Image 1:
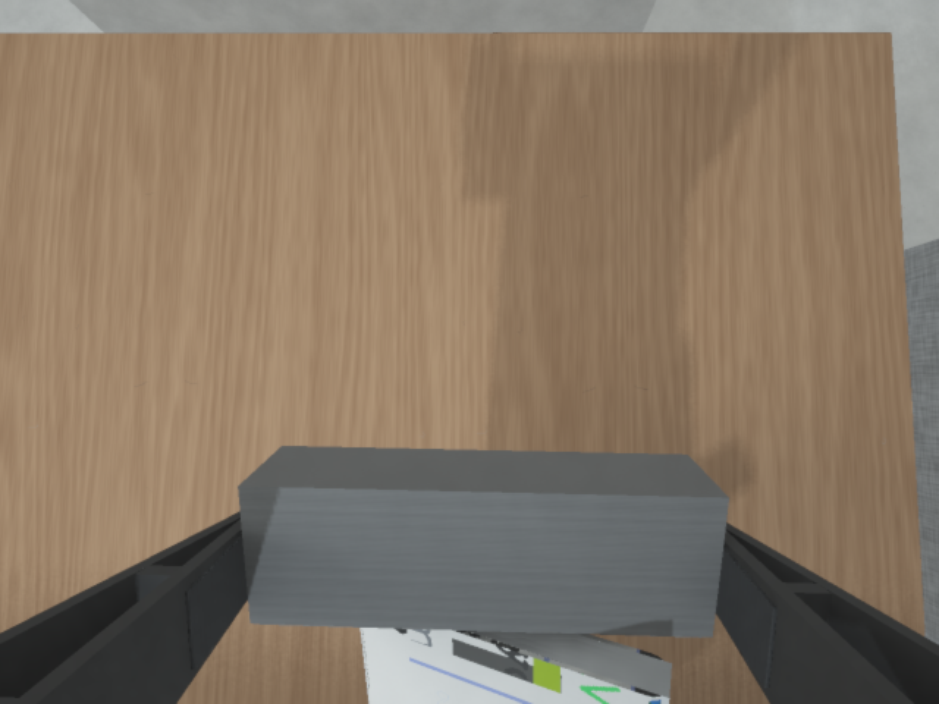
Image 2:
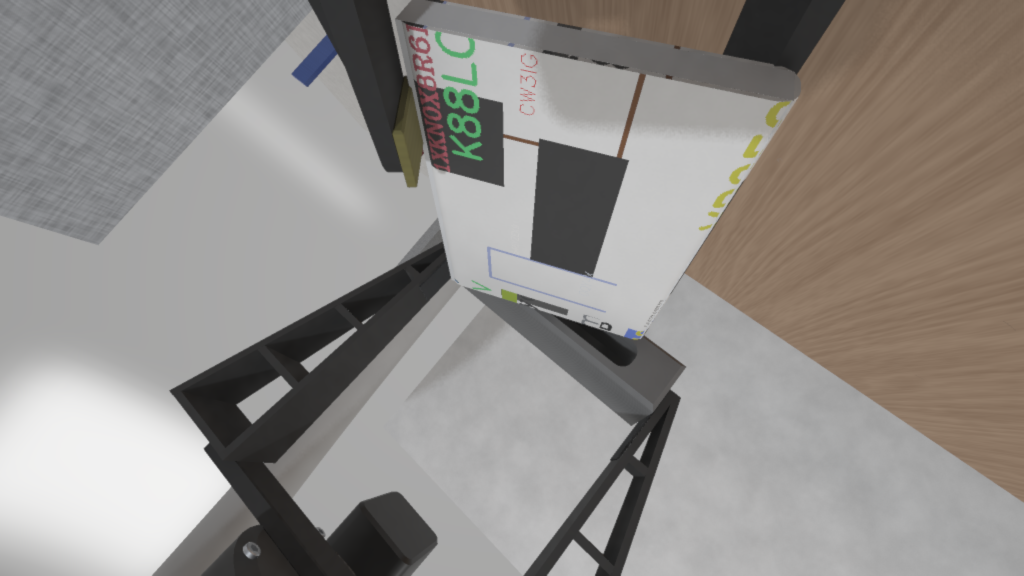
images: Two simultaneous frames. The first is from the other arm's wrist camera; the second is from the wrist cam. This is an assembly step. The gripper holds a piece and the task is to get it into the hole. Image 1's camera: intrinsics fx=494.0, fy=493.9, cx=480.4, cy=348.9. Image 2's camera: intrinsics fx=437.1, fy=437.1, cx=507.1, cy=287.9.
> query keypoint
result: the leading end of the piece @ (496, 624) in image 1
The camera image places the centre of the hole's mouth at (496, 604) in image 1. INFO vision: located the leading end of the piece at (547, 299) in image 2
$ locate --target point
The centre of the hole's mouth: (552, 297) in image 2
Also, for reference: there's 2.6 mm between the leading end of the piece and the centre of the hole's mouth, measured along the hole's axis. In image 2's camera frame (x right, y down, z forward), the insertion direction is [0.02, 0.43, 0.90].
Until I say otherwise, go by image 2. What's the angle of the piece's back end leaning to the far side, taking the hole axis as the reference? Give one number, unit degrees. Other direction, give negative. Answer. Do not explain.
+5

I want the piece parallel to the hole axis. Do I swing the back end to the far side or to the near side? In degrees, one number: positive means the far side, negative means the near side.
-5

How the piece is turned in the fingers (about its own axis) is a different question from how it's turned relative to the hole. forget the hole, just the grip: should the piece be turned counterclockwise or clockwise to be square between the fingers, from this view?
counterclockwise

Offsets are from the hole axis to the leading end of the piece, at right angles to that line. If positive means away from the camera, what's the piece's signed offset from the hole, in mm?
-2 mm

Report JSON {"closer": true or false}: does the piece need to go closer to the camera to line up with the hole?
{"closer": false}

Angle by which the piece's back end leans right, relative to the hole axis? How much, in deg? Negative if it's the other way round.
0

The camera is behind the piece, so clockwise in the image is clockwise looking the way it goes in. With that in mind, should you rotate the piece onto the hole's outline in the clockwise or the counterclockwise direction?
Rotate it in the clockwise direction.

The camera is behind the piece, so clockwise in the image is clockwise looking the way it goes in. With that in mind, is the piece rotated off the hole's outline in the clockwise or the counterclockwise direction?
It's rotated off in the counterclockwise direction.

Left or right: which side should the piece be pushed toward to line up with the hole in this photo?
right

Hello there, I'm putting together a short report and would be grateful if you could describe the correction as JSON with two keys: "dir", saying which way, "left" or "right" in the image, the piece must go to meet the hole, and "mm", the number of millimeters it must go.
{"dir": "right", "mm": 2}
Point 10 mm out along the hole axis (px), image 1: (495, 643)
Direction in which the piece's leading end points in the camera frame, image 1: [-0.03, -0.96, -0.26]
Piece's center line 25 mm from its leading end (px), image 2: (553, 259)
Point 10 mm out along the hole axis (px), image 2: (554, 285)
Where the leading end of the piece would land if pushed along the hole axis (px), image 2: (546, 302)
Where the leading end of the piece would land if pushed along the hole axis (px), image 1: (497, 614)
